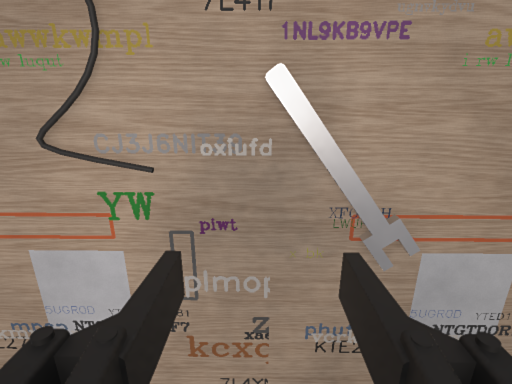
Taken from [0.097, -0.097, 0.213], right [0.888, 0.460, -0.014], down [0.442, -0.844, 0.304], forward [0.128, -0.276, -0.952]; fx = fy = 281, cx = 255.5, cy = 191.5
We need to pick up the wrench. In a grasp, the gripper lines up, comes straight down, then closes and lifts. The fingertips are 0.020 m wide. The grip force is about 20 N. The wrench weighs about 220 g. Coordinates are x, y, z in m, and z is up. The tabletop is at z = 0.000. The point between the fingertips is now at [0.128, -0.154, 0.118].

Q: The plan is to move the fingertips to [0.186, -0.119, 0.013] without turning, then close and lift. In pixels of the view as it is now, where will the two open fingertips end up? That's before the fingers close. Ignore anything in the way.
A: [309, 186] and [393, 187]

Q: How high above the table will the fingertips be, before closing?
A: 0.013 m

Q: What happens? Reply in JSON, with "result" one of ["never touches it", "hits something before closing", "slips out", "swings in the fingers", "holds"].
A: {"result": "never touches it"}

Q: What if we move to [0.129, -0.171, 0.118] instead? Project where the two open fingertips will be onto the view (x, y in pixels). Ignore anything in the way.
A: [170, 305] and [321, 307]

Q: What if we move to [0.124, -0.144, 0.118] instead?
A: [185, 250] and [347, 251]
